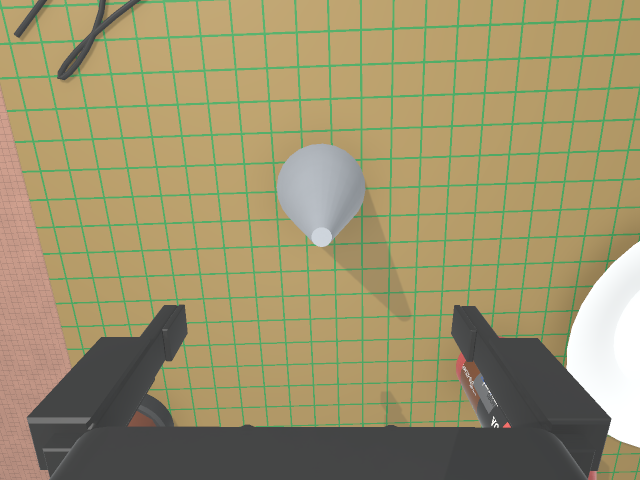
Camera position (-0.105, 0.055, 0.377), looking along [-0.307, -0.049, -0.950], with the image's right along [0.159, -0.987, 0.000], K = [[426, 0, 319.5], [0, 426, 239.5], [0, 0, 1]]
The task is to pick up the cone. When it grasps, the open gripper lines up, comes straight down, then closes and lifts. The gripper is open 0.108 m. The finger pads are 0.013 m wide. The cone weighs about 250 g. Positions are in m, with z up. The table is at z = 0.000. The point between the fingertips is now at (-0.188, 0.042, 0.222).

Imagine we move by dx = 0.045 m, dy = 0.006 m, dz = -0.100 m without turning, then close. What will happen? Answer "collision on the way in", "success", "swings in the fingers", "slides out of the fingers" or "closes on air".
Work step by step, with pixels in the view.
Open fingertips: (231, 169) and (412, 169)
Their height above the table: 0.122 m
Way in: clear.
Between the pads: nothing. They close 0.019 m to the side of it.
Answer: closes on air

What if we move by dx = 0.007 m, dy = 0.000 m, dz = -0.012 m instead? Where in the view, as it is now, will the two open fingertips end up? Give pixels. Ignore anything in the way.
(195, 290) and (448, 291)

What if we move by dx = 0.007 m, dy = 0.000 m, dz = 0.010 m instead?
(179, 316) and (464, 317)

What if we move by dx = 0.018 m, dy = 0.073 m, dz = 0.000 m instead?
(0, 250) and (280, 251)

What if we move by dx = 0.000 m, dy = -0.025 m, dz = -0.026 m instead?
(256, 299) and (487, 299)

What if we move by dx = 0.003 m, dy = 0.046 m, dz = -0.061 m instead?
(133, 246) and (335, 246)

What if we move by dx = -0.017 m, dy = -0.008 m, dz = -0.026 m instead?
(216, 326) and (442, 326)

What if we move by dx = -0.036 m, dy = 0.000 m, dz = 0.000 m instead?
(181, 391) and (431, 391)

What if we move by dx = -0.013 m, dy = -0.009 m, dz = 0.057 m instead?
(157, 457) and (528, 458)
